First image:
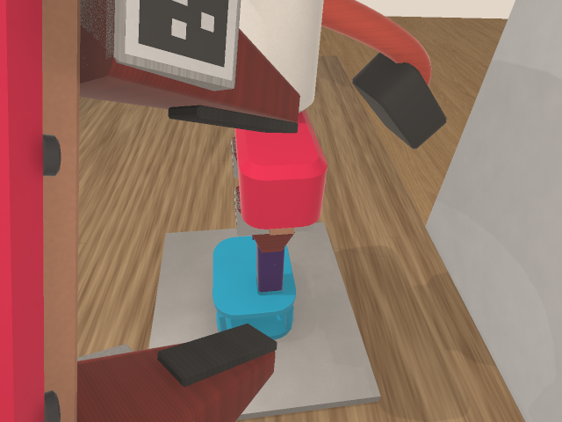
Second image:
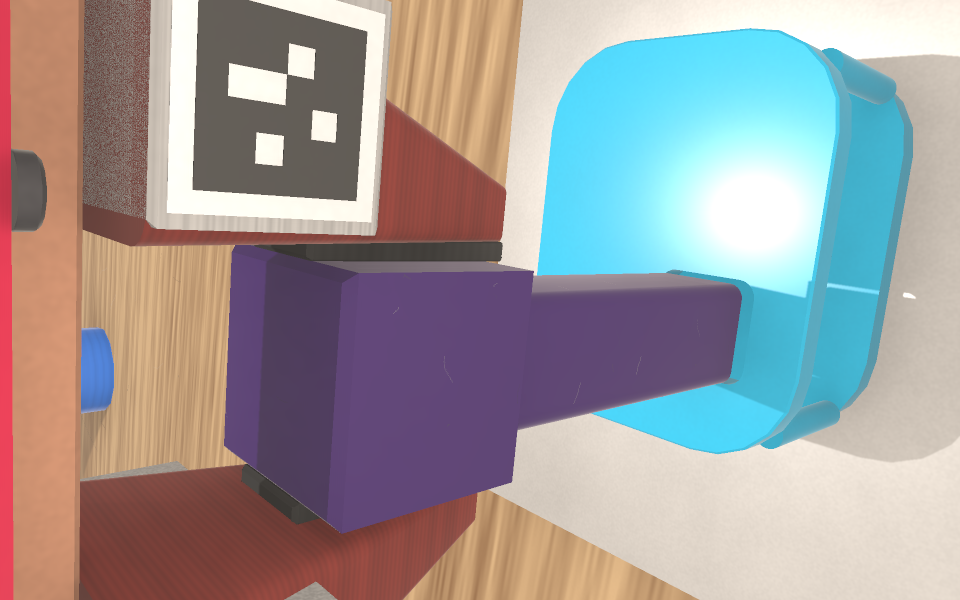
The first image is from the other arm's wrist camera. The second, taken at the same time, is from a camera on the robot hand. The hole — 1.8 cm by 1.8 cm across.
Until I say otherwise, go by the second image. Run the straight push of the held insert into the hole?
Yes. It's lined up and straight, so guide it straight in.
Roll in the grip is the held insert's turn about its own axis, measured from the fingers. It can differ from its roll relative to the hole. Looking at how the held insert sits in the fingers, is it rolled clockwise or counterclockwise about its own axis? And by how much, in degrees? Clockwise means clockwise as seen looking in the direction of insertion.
0 deg
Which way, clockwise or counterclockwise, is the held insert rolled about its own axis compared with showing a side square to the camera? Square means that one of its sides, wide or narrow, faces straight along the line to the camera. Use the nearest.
clockwise
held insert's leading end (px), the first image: [269, 281]
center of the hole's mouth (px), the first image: [269, 284]
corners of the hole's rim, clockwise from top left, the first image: [255, 275], [280, 273], [283, 293], [257, 296]
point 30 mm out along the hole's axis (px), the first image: [269, 255]
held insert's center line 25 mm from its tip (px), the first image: [269, 257]
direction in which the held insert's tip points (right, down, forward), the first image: [-0.03, 0.76, 0.65]
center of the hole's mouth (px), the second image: [699, 325]
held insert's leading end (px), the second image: [690, 326]
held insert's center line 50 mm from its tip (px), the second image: [478, 351]
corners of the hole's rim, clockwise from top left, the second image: [662, 267], [756, 282], [740, 388], [649, 363]
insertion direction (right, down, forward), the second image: [0.73, -0.04, 0.69]
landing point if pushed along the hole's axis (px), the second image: [699, 325]
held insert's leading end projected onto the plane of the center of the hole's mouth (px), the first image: [269, 284]
